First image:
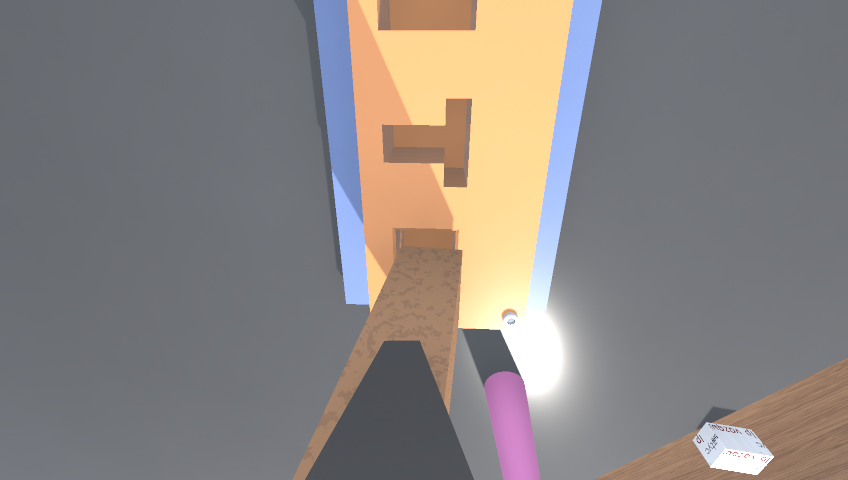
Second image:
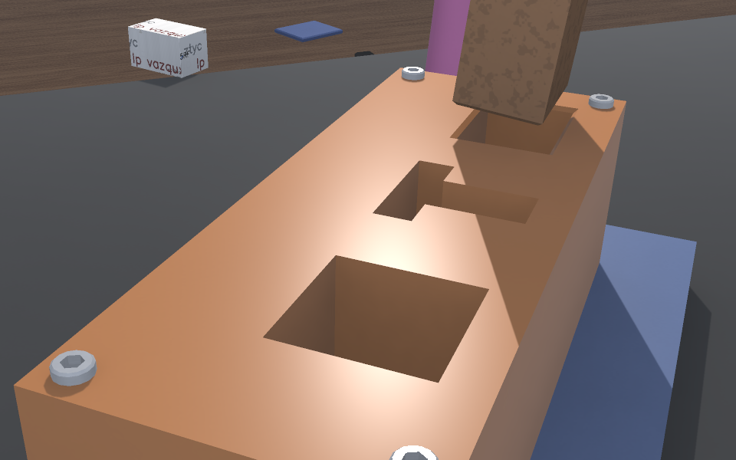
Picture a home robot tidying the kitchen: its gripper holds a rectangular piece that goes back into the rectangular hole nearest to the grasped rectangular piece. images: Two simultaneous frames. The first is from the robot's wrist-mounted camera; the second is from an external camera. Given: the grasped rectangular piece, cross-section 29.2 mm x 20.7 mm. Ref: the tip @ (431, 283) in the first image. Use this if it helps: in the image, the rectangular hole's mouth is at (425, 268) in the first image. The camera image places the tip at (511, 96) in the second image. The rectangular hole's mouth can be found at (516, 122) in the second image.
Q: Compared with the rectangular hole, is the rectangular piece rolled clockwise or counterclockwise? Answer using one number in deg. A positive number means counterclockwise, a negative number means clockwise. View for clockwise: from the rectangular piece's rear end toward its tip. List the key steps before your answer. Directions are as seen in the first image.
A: Across its tip, its midline runs from (405, 281) to (458, 285)
Matched to the rectangular hole, that would run from (405, 281) to (458, 285)
So it's rolled about 0°
So: 0
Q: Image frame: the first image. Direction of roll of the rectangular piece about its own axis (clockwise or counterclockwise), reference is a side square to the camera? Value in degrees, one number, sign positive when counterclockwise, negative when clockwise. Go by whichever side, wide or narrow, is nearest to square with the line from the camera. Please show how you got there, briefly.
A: Across its tip, its midline runs from (405, 281) to (458, 285)
Square to the camera, that would run from (406, 276) to (457, 289)
So it's rolled about 11° counterclockwise
So: 11
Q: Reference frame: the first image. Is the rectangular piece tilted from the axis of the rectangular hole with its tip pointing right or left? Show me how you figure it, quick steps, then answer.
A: Tip at (431, 283)
20 mm back along its center line: (422, 318)
If it were straight, that would be at (429, 318)
The difference has a component of 6.4 px left
At about 3.27 px/mm, that's 6.4 / 3.27 = 2.0 mm
Its rear end leans asin(2.0 / 20) = 6° that way, so its tip points right
So: right
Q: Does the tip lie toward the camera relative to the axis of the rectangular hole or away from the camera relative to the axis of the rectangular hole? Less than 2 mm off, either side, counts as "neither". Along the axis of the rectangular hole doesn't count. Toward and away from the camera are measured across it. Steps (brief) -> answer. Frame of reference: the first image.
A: The first image: tip at (431, 283), rectangular hole at (425, 268)
The second image: tip at (511, 96), rectangular hole at (516, 122)
Let g be the gap along the axis, d the offset away from the first image's camera, and s the offset to the right in the first image
s ≈ 2.7 mm
In the first image it looks 5.0 mm out along the axis: 0.5 g + 0.87 d - 0.02 s = 5.0
In the second image it looks 5.9 mm out along the axis: 0.94 g + 0.34 d + 0.09 s = 5.9
Solving: g = 4.9 mm, d = 3.0 mm
So: away
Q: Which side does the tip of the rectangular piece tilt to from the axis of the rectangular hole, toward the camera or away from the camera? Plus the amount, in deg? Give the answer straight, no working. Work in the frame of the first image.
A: toward, 1 degree
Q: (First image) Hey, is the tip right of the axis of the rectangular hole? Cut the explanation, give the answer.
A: yes
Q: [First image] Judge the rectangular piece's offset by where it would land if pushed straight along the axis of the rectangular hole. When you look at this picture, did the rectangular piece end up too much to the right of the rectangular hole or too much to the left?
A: right
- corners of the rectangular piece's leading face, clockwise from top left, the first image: (404, 246), (459, 250), (456, 316), (406, 312)
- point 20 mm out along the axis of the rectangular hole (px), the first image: (422, 300)
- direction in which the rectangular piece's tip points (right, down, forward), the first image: [0.15, -0.43, 0.89]
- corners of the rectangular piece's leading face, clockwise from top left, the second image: (488, 70), (562, 88), (538, 125), (456, 104)
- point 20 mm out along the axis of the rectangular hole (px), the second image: (526, 38)
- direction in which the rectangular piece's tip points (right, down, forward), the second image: [-0.12, 0.86, 0.49]
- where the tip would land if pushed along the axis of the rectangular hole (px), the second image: (509, 116)
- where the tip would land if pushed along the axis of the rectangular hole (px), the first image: (432, 275)
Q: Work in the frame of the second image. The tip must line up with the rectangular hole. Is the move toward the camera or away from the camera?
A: toward
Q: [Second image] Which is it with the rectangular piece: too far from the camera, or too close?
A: Too far from the camera, 3.6 mm.
